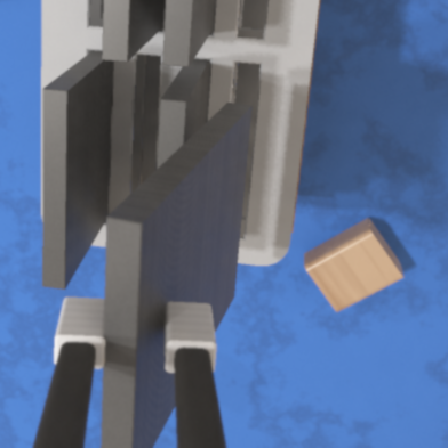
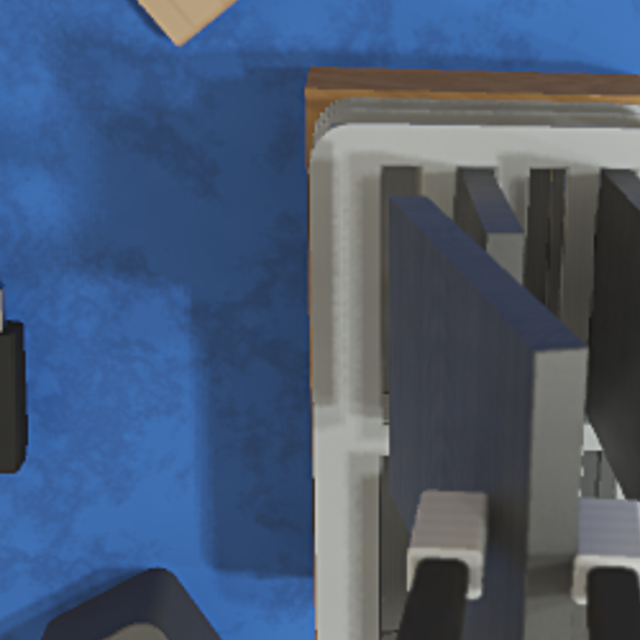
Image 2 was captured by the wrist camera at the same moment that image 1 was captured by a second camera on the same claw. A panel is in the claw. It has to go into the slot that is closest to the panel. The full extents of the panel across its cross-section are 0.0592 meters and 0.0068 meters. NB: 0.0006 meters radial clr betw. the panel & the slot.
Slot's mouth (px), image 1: (239, 154)
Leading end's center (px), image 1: (231, 203)
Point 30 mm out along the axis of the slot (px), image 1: (232, 185)
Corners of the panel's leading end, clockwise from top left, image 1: (227, 102), (252, 105), (234, 296), (212, 291)
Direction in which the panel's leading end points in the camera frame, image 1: [0.35, -0.32, 0.88]
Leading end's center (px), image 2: (406, 346)
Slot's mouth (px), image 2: (401, 301)
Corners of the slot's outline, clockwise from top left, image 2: (383, 167), (421, 167), (417, 425), (382, 426)
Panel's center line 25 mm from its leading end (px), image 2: (437, 394)
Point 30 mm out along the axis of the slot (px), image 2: (407, 349)
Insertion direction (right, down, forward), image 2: [-0.15, -0.32, 0.94]
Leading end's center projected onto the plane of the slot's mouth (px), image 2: (398, 288)
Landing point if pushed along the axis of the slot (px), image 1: (240, 163)
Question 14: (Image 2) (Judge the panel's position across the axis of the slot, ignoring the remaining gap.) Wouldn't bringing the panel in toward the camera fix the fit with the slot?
No
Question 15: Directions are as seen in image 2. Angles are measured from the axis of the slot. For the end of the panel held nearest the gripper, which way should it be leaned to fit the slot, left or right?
left
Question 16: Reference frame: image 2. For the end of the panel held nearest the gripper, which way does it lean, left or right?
right
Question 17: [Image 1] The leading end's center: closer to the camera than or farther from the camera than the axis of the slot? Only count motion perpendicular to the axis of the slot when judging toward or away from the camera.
Farther
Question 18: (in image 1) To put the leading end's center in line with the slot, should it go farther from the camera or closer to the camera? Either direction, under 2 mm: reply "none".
Closer
